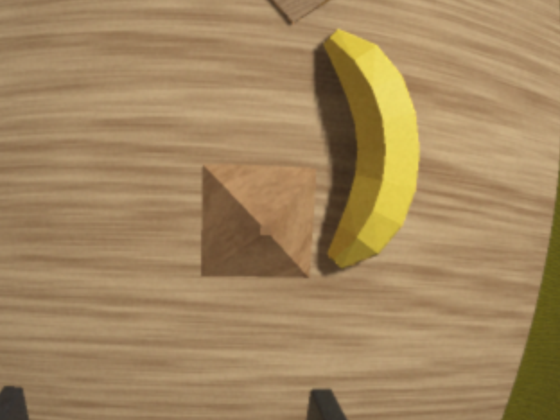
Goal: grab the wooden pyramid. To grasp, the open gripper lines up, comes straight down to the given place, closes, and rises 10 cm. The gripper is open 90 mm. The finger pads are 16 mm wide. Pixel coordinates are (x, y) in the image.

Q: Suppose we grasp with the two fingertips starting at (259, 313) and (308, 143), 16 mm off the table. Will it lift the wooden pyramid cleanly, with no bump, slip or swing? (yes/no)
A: no
